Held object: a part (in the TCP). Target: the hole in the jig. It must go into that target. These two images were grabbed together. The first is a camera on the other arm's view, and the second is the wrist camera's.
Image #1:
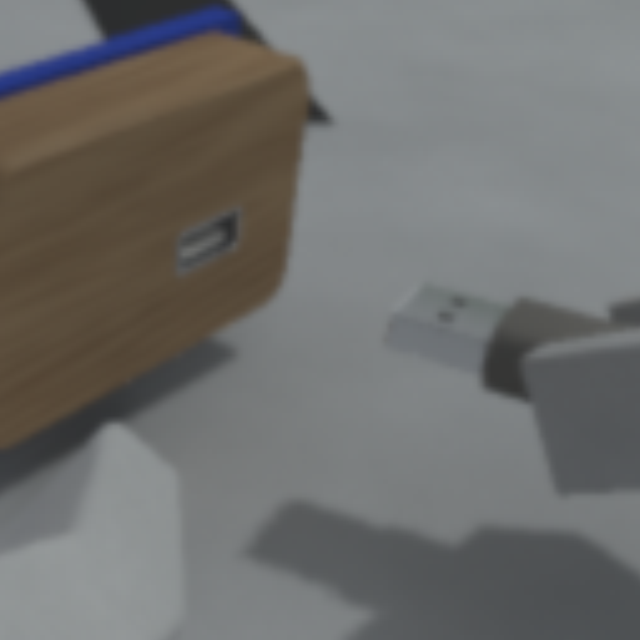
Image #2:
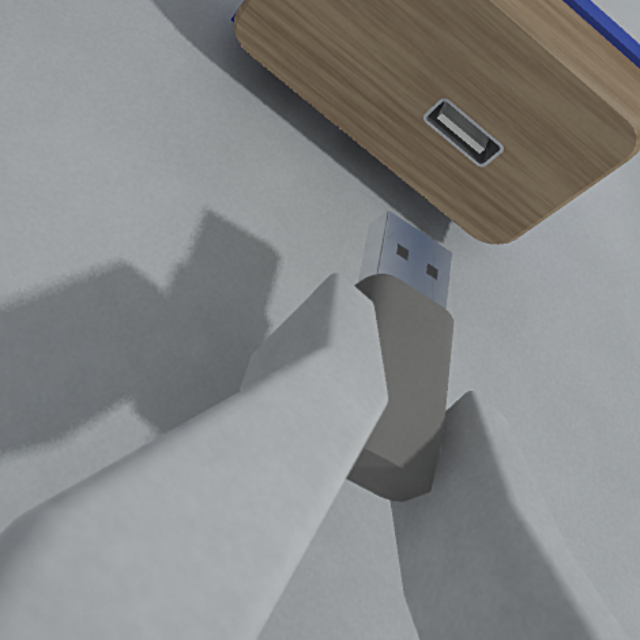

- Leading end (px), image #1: (403, 313)
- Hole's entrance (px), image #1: (208, 240)
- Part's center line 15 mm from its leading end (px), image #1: (524, 348)
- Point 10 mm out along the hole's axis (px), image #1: (269, 265)
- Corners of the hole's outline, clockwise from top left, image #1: (180, 237), (238, 209), (234, 244), (177, 272)
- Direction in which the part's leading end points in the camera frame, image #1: [-0.87, -0.30, 0.38]
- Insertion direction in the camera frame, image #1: [-0.75, -0.38, 0.53]
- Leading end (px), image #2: (411, 238)
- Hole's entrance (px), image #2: (463, 133)
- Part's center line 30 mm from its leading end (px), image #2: (383, 426)
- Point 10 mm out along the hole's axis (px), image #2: (448, 167)
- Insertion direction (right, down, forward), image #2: [0.36, -0.62, 0.70]
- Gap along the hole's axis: 3.1 cm
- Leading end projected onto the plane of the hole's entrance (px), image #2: (462, 121)
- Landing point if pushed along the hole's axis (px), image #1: (201, 233)
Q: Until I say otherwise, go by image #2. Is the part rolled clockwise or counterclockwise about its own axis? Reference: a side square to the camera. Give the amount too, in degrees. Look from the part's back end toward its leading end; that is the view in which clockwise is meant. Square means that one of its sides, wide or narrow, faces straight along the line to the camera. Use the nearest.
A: Clockwise, 36°
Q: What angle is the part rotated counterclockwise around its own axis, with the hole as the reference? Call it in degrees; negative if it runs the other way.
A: -4
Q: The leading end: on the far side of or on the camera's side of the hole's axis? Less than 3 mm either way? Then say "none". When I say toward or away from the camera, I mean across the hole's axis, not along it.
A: none
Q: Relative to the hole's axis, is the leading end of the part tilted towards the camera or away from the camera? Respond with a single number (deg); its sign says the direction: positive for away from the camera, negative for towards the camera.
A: -5
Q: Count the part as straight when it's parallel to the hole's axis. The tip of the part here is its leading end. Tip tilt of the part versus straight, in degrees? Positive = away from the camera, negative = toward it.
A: -5°
